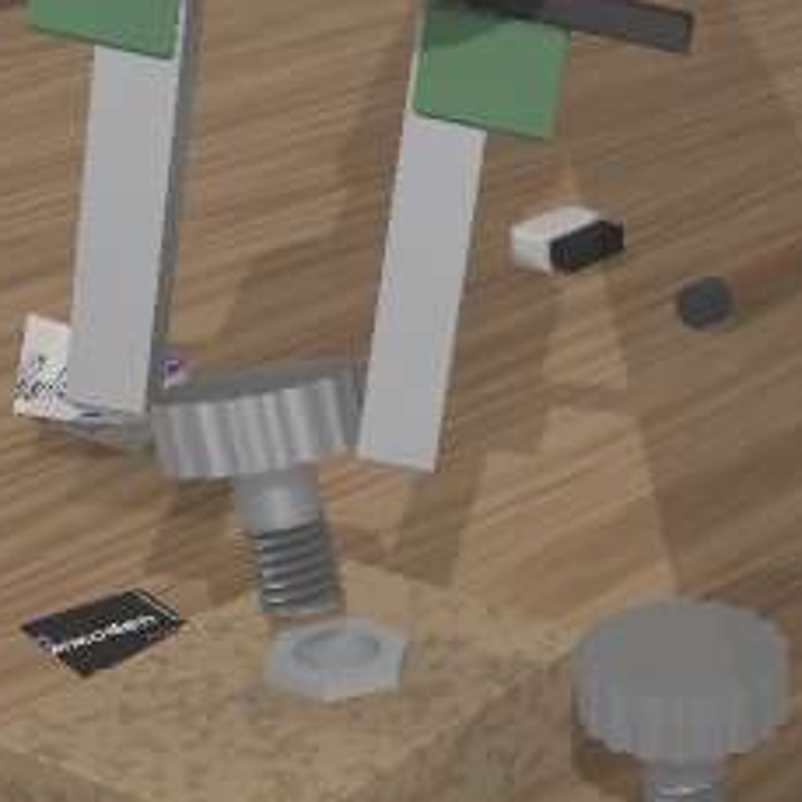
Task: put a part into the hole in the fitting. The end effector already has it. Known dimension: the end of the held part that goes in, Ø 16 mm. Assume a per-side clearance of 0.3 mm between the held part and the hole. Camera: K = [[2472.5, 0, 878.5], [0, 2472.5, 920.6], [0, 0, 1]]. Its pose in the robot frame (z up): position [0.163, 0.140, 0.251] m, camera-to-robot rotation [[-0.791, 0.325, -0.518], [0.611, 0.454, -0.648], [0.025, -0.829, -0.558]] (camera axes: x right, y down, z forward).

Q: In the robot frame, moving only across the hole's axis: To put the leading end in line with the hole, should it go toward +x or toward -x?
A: -x

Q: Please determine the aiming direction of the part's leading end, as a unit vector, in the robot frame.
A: [-0.01, 0.25, -0.97]

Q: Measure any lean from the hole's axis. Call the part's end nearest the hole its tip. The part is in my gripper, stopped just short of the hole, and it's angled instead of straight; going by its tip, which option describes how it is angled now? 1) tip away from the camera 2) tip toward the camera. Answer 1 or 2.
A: 2

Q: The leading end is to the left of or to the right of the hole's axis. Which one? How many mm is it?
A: 5.2 mm left

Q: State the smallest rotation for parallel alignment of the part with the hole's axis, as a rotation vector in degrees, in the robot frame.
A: [-15, -1, 0]

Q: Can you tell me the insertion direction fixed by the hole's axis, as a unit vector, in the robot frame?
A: [0.00, 0.00, -1.00]

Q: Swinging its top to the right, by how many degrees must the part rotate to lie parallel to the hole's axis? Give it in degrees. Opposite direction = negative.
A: 6

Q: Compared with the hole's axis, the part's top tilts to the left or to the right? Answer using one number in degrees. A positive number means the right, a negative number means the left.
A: -6

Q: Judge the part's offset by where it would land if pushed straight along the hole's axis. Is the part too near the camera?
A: Yes

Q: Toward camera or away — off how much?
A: 3.3 mm toward the camera.
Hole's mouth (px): (337, 650)
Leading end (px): (304, 606)
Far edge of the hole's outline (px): (335, 630)
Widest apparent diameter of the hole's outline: 89 px
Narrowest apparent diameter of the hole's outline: 40 px
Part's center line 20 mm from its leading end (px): (279, 502)
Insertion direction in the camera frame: [-0.02, 0.83, 0.56]
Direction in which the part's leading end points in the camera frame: [0.14, 0.91, 0.38]
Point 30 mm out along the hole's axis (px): (321, 505)
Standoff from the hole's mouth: 11.3 mm
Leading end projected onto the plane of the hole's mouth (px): (310, 660)
